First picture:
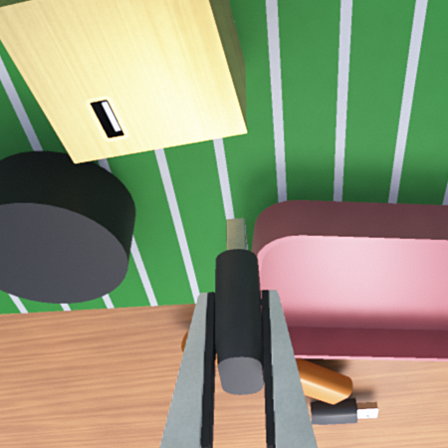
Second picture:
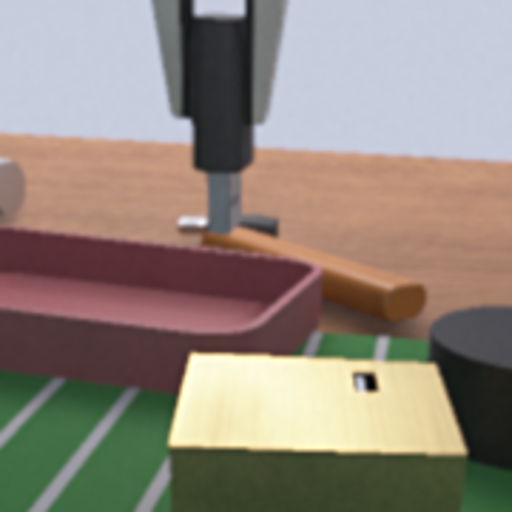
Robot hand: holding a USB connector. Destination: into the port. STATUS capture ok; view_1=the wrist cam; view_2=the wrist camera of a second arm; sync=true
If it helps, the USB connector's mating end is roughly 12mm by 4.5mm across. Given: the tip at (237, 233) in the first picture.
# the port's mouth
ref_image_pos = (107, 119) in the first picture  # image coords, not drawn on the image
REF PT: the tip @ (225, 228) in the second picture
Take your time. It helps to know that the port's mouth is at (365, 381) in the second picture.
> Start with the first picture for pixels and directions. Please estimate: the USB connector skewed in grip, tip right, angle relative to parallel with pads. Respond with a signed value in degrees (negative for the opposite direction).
-1.3

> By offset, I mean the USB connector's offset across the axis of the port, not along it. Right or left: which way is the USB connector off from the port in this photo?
It's off to the right.

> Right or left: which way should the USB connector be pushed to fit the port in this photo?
It should be pushed to the left.

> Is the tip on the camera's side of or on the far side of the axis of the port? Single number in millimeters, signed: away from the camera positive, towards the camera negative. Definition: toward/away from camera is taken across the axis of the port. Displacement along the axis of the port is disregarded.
13.7

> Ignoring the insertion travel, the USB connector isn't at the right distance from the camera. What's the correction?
Bring it closer to the camera.

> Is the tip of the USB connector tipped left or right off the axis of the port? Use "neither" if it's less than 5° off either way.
neither

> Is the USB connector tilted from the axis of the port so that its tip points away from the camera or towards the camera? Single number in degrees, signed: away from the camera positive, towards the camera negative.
0.8

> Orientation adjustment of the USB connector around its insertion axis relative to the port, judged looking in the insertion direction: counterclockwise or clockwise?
counterclockwise

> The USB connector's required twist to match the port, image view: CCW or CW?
CCW
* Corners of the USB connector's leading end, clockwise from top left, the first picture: (226, 218), (244, 217), (247, 247), (230, 248)
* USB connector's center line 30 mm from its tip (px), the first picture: (240, 338)
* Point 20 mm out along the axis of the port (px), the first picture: (94, 174)
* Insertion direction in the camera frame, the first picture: [-0.01, -0.72, 0.69]
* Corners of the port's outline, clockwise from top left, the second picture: (350, 370), (376, 371), (380, 393), (354, 392)
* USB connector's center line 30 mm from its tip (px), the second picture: (222, 67)
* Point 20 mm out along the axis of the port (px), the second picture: (371, 278)
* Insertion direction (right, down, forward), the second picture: [-0.06, 0.89, 0.45]
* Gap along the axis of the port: 22.4 mm
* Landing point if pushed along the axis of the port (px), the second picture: (224, 336)
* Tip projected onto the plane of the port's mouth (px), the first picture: (236, 171)

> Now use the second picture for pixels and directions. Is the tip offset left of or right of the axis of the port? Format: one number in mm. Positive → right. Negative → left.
-28.4
